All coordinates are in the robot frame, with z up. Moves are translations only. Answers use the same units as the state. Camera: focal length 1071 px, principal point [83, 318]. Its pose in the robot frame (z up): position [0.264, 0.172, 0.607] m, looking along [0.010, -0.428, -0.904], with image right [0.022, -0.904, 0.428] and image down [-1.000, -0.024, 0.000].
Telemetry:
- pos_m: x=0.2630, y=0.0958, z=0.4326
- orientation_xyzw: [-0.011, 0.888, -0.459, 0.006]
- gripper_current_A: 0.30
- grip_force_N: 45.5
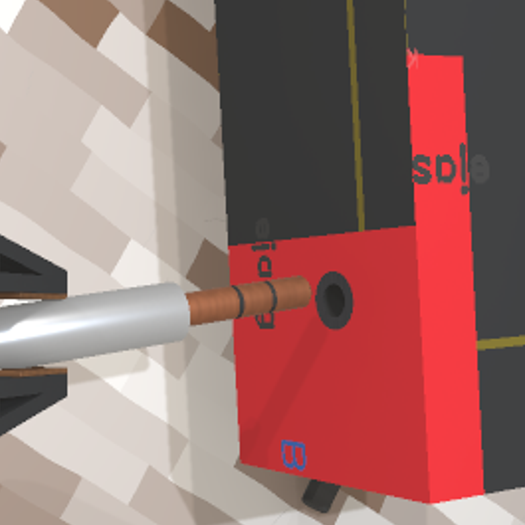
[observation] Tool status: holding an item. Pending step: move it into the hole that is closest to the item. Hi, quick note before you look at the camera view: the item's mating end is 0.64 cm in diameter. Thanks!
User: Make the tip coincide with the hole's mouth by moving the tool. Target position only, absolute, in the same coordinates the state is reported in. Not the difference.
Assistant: x=0.2614, y=0.0865, z=0.4300
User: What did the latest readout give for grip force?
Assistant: 45.5 N
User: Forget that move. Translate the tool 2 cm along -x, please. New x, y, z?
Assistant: x=0.2430, y=0.0958, z=0.4326
